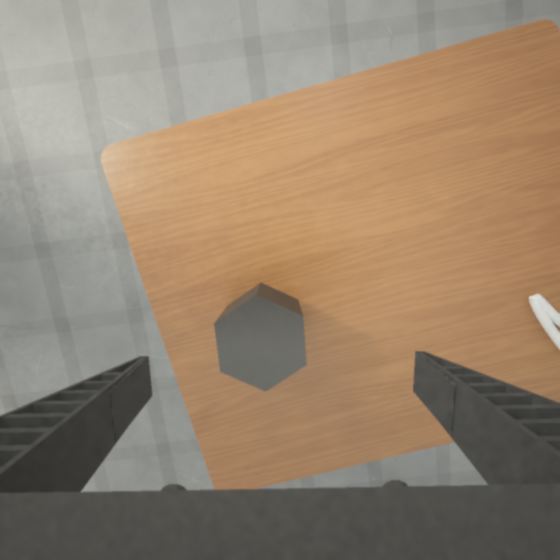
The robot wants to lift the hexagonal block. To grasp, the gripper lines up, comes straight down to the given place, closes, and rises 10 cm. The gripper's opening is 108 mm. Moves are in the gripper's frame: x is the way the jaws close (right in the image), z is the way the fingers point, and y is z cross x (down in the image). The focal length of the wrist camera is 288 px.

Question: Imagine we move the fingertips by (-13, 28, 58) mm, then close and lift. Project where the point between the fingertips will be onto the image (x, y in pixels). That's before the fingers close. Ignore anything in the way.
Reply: (262, 371)

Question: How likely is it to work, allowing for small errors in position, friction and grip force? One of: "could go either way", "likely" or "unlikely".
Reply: unlikely

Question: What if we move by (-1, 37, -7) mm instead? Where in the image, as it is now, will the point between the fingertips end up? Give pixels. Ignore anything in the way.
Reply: (280, 466)

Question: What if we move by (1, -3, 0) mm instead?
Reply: (284, 366)

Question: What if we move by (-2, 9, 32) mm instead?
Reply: (278, 359)

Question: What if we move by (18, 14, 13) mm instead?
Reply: (320, 387)

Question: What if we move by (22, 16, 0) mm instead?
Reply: (335, 409)

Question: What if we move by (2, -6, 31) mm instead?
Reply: (285, 332)

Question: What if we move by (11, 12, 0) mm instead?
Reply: (308, 401)
